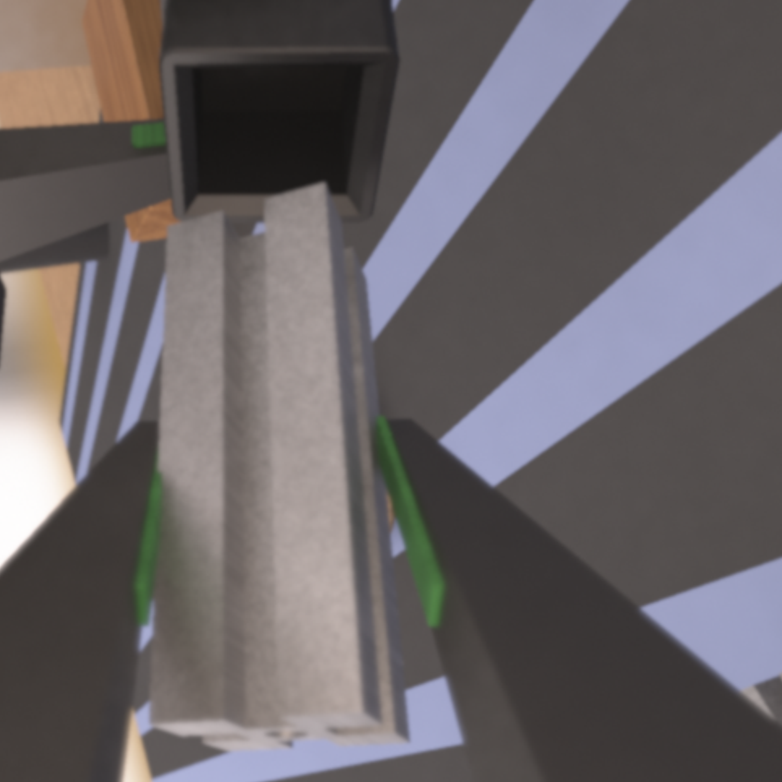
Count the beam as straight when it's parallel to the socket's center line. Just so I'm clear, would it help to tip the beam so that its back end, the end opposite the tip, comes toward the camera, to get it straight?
Yes

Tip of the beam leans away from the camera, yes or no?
No

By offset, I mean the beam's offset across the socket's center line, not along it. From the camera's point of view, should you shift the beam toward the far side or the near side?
The near side

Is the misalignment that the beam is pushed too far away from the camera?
Yes

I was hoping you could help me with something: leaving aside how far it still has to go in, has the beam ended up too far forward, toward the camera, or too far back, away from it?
back

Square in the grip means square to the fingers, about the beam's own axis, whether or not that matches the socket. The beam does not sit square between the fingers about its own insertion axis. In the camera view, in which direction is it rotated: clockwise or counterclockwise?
Counterclockwise

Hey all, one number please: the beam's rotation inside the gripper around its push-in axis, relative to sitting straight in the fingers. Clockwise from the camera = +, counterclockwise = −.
-21°

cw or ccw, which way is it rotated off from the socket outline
ccw

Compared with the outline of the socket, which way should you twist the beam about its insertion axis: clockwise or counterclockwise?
Twist it clockwise.

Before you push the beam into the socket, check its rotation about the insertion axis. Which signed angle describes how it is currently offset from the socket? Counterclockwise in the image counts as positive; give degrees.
+21°
